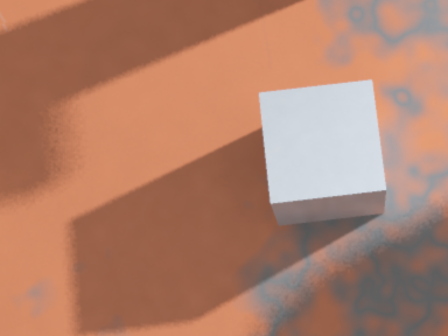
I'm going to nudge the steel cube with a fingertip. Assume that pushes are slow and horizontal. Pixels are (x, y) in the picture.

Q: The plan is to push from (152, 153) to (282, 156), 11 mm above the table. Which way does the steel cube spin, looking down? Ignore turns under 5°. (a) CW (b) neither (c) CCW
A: b
